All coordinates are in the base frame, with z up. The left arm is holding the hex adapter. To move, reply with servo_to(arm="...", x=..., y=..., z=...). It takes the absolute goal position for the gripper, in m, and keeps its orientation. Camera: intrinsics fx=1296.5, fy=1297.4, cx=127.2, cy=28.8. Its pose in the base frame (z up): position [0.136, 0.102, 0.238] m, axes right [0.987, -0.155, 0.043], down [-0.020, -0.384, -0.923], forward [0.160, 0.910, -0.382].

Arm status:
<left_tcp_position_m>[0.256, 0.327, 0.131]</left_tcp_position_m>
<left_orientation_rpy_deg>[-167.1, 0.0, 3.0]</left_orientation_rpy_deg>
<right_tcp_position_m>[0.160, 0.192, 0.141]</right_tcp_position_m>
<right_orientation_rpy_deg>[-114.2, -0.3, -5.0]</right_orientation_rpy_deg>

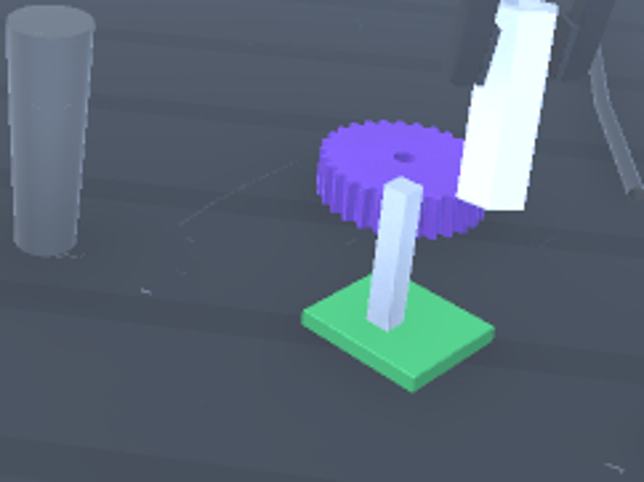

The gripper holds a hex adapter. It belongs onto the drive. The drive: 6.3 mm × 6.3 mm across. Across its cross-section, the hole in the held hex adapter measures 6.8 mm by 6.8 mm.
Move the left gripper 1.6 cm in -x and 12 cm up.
servo_to(arm="left", x=0.240, y=0.327, z=0.251)
